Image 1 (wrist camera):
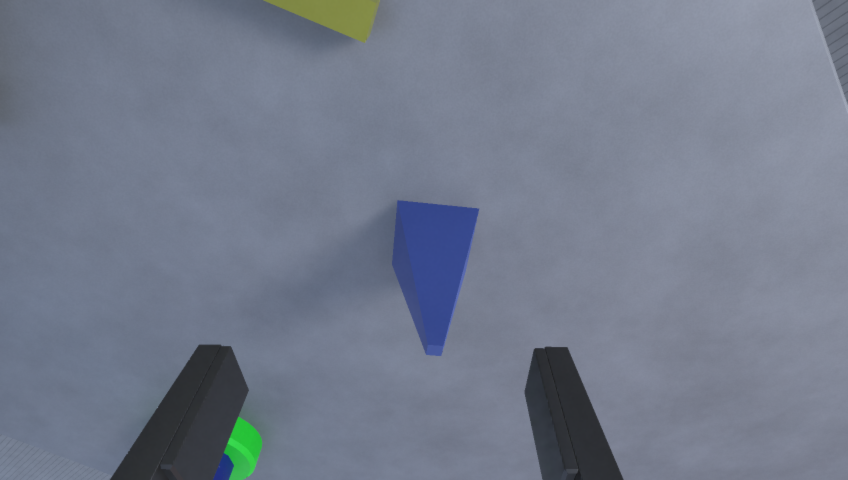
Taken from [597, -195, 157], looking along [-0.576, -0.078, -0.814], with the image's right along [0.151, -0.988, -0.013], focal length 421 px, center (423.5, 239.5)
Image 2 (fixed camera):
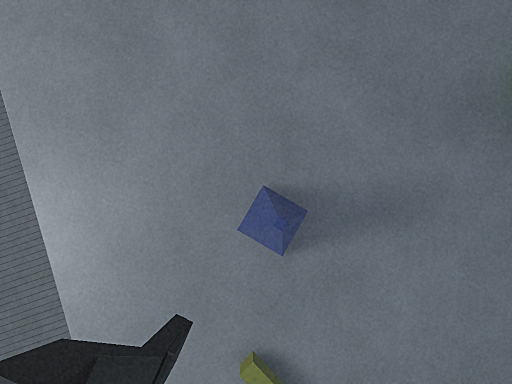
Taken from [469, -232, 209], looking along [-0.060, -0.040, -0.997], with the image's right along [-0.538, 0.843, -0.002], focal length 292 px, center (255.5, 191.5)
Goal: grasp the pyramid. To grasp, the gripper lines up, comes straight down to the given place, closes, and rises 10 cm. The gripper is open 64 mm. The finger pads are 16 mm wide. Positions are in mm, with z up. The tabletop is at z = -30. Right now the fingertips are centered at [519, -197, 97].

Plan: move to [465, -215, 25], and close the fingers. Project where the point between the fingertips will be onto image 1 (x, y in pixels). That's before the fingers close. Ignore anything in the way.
[427, 311]

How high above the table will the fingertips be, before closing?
55 mm

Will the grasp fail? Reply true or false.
false
